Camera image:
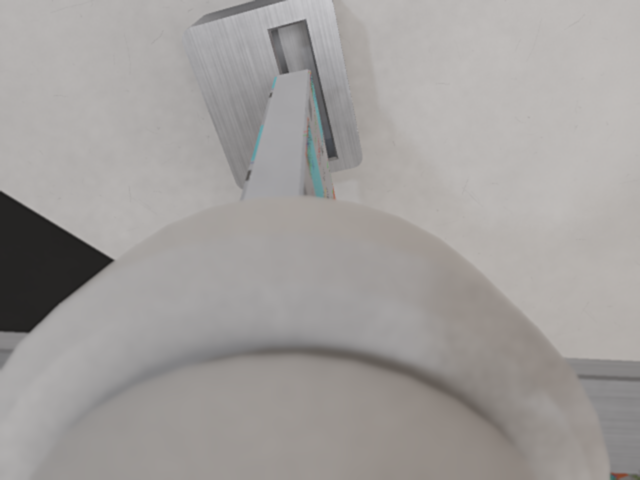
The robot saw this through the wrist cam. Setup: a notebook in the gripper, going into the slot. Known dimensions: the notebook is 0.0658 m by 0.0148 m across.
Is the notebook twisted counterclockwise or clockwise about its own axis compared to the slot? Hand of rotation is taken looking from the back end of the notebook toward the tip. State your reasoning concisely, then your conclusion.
Across its tip, its midline runs from [294, 149] to [322, 144]
Matched to the slot, that would run from [295, 149] to [322, 143]
So it's rolled about 2° clockwise
Answer: Clockwise

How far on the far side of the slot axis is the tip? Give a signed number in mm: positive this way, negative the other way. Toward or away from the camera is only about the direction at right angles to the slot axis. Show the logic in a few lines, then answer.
Tip at [308, 146], slot at [305, 99]
Gap along the axis ≈ 28.1 mm
Pushed straight in, it lands at [309, 123]
Its miss has a component of 23.7 px away from the camera
Scale that way ≈ 1.99 px/mm
Offset = 23.7 / 1.99 = 11.9 mm
Answer: 11.9

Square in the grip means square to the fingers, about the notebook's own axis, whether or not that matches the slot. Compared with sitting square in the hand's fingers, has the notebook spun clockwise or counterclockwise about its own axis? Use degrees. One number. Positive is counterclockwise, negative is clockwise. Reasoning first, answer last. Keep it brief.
Across its tip, its midline runs from [294, 149] to [322, 144]
Square in the fingers, that would run from [294, 145] to [323, 147]
So it's rolled about 14° counterclockwise
Answer: 14

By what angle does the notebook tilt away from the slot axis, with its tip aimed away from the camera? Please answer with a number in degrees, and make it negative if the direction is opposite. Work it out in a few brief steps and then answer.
If it were straight, the notebook would be seen about 24° from end-on
It's seen about 24° from end-on
Its back end leans 24 - 24 = 0°
Answer: 0

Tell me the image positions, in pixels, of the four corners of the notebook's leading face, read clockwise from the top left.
[277, 76], [308, 70], [335, 205], [309, 209]

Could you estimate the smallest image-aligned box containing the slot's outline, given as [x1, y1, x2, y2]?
[270, 22, 335, 164]

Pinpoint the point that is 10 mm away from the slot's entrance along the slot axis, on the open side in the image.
[305, 106]

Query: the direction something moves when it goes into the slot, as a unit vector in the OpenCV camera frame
[0.02, -0.58, 0.82]

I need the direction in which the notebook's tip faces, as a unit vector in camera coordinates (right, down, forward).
[0.02, -0.58, 0.82]

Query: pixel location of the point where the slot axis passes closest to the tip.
[304, 120]
